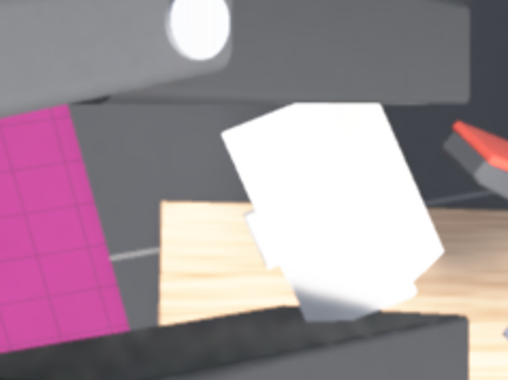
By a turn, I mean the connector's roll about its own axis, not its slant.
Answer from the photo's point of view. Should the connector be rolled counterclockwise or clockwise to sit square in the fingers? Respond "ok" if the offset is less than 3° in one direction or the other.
Clockwise
